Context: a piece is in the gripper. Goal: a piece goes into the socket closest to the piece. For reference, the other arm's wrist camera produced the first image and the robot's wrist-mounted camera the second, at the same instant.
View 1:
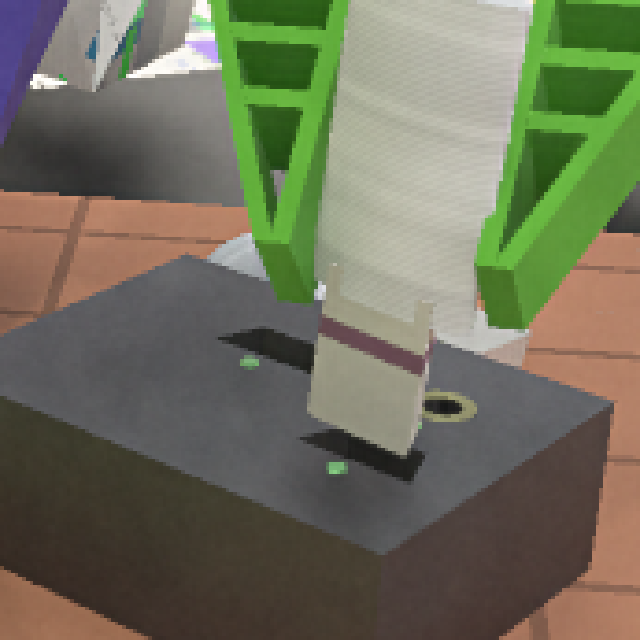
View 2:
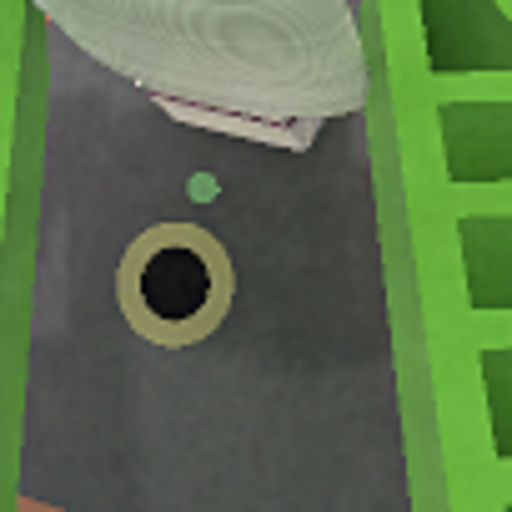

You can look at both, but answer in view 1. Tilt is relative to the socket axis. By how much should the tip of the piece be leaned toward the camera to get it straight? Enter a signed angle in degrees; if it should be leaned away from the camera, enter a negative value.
3°
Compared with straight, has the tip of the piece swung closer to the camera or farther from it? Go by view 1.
farther
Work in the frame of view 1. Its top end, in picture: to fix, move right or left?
left
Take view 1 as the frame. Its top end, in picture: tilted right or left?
right
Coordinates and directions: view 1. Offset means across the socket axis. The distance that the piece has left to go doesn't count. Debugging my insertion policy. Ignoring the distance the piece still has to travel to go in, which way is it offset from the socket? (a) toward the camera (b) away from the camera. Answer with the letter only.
b
